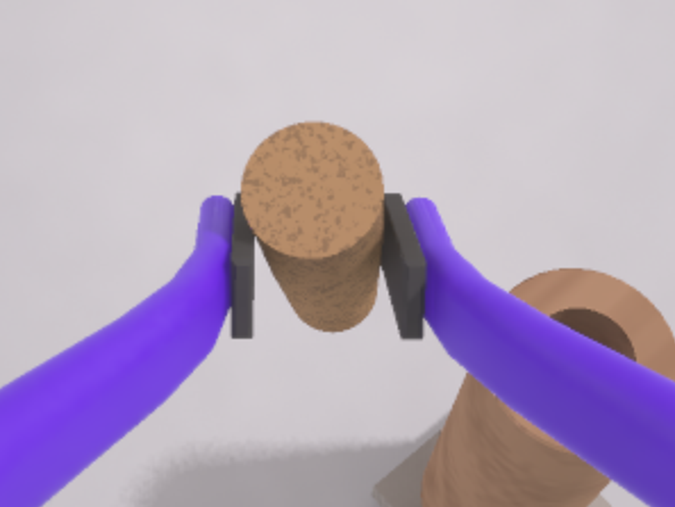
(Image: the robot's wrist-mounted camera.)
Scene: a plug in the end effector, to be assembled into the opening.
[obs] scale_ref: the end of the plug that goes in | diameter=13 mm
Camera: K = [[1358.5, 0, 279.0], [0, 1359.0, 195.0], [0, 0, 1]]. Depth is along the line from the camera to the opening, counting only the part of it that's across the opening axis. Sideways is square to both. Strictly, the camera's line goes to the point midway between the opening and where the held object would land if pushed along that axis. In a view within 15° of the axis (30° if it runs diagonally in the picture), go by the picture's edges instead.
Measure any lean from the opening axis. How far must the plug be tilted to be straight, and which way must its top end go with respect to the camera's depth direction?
11 degrees, top end away from the camera
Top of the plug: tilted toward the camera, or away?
Toward
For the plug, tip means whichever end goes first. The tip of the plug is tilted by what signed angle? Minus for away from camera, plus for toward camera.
-11°
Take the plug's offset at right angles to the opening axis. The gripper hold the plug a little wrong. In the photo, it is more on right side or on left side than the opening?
Left side
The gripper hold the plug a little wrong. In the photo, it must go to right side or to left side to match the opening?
Right side
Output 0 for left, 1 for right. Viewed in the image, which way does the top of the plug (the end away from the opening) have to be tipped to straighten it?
1
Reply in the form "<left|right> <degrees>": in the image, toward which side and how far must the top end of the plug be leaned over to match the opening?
right 2
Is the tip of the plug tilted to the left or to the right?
The tip is tilted to the right.
